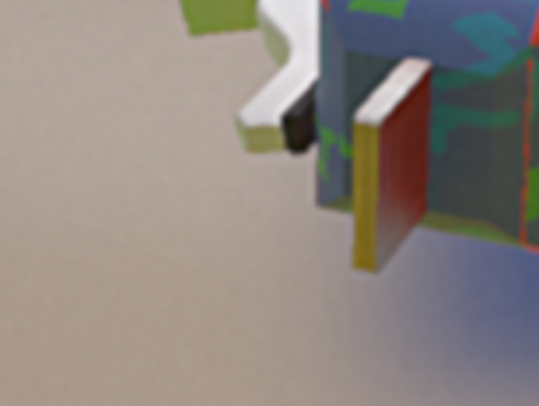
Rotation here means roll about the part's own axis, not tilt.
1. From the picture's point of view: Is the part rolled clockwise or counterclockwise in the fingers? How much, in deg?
Clockwise, 16°
